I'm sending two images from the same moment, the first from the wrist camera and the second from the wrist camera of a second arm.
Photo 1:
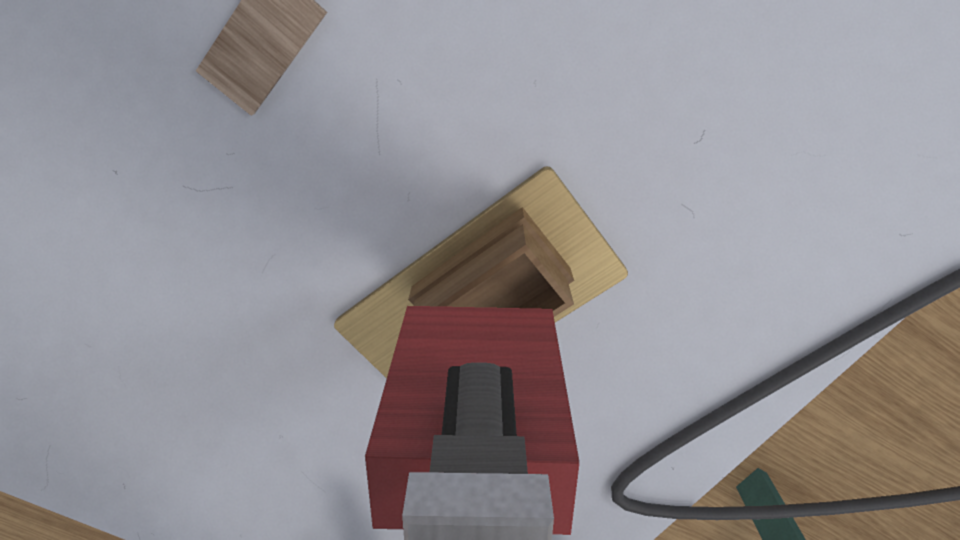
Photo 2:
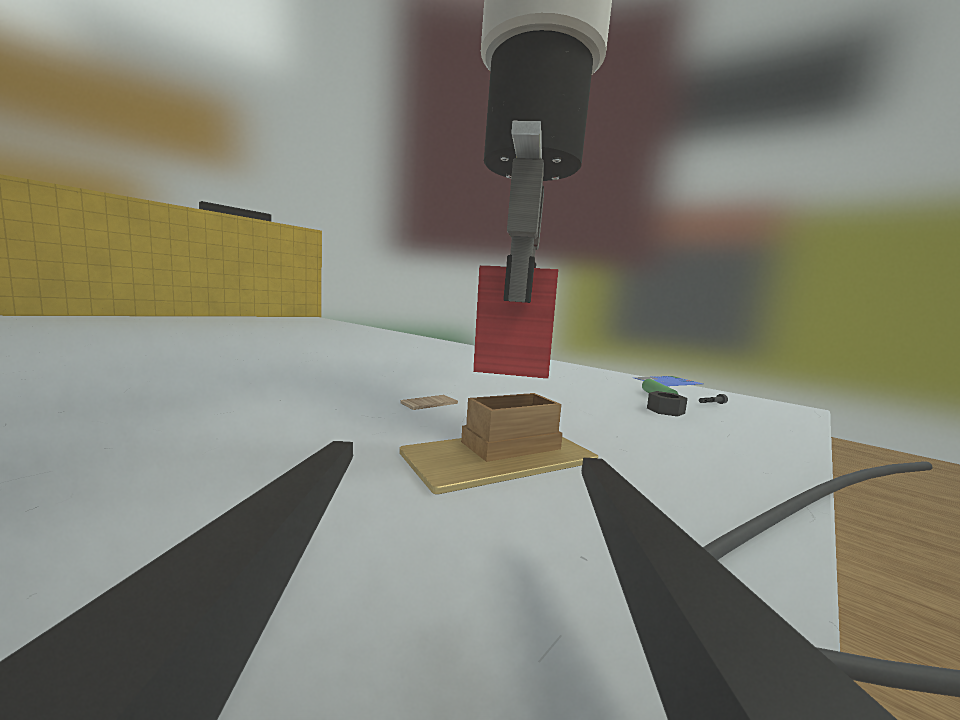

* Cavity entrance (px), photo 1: (490, 315)
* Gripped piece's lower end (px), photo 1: (479, 336)
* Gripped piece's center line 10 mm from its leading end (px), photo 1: (478, 353)
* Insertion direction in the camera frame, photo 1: [0.02, -0.43, 0.90]
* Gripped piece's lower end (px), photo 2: (511, 371)
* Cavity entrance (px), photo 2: (514, 401)
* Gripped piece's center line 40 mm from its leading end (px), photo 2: (516, 312)
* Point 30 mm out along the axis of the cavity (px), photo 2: (518, 357)
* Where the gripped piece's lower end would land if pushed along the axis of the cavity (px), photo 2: (509, 399)
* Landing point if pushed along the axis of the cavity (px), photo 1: (480, 308)

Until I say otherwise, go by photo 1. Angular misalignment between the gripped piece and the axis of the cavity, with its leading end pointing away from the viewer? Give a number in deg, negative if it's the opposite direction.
0

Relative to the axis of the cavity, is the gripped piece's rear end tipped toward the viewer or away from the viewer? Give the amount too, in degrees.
0°

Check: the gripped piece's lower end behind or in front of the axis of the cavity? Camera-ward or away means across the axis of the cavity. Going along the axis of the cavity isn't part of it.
In front

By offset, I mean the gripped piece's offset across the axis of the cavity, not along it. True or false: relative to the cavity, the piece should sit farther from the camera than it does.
True

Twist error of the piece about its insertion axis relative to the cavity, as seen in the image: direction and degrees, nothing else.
clockwise 39°

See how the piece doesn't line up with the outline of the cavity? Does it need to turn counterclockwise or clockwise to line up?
counterclockwise
